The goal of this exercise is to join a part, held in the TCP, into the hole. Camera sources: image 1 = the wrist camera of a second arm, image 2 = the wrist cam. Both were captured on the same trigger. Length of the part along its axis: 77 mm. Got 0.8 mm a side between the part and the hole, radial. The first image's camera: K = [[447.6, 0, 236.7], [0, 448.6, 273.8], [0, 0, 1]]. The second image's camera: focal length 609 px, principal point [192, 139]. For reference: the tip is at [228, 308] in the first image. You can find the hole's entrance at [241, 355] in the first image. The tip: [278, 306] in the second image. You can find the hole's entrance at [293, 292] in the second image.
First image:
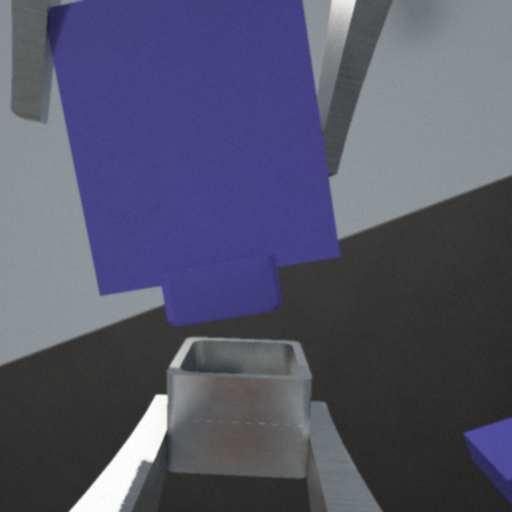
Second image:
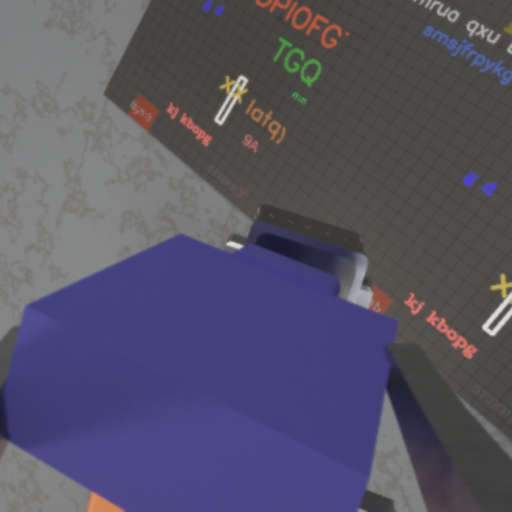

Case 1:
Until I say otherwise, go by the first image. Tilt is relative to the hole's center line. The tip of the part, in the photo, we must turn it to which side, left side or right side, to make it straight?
left
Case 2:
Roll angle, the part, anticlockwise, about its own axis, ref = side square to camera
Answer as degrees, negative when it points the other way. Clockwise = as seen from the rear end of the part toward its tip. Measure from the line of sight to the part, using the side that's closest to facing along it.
-5
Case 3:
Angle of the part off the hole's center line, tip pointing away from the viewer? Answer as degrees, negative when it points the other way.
-1
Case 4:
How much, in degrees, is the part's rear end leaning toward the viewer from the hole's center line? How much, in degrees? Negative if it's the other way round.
-1
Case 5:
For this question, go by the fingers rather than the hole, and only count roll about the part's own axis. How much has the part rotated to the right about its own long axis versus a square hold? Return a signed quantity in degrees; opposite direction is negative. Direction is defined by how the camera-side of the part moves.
-15
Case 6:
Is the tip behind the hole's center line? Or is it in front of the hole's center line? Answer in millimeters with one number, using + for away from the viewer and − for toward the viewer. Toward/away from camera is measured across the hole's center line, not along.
0
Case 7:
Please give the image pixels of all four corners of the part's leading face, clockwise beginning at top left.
[187, 307], [275, 293], [280, 309], [169, 327]
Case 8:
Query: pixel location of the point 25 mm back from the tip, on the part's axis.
[212, 214]
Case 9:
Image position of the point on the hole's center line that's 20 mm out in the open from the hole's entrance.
[243, 281]
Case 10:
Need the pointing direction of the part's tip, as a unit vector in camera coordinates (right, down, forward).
[0.17, 0.98, 0.09]
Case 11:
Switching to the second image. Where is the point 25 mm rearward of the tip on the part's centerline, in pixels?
[252, 337]
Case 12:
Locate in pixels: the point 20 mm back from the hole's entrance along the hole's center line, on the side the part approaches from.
[290, 320]
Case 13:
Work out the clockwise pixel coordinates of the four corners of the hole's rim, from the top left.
[258, 229], [359, 262], [328, 356], [230, 321]
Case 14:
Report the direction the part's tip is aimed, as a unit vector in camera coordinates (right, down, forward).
[0.37, -0.04, 0.93]
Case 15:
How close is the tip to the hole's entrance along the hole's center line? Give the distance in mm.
13 mm
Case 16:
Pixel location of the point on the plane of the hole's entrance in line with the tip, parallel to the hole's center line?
[280, 289]
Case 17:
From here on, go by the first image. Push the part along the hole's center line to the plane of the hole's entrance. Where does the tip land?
[227, 355]
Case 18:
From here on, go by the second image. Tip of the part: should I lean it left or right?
Left.
